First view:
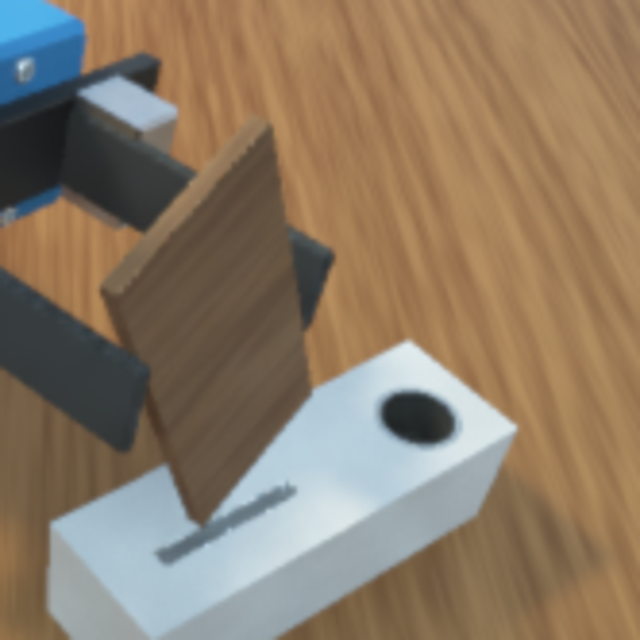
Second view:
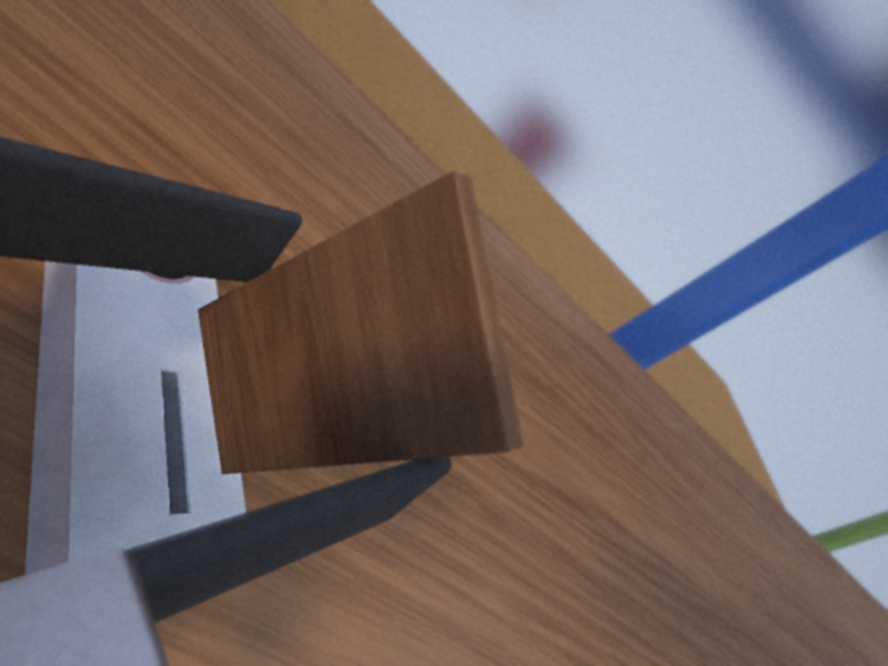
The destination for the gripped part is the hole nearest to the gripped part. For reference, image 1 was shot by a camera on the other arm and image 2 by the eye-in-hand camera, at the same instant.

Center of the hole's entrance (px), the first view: [228, 521]
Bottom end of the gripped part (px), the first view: [251, 456]
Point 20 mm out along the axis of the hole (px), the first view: [241, 461]
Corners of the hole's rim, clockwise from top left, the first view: [154, 552], [286, 480], [298, 492], [166, 565]
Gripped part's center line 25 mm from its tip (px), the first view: [234, 392]
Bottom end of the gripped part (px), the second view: [217, 390]
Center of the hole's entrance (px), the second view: [174, 436]
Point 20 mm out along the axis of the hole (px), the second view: [211, 398]
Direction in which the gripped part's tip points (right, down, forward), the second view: [-0.75, 0.20, 0.63]
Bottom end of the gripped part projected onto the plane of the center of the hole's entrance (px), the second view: [178, 431]
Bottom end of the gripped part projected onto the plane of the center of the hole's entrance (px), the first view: [236, 521]
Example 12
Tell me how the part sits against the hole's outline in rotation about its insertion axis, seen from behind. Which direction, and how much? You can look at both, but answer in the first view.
Counterclockwise, 12 degrees
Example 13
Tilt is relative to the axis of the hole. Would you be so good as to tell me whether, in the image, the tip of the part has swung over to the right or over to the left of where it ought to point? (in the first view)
It has swung 13° over to the right.
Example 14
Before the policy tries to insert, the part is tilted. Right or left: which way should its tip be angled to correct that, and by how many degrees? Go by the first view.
Left, 13 degrees
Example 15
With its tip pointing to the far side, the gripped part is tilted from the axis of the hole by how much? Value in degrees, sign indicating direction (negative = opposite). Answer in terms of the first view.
16
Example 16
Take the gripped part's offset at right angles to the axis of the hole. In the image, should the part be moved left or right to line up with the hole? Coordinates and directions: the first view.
Left
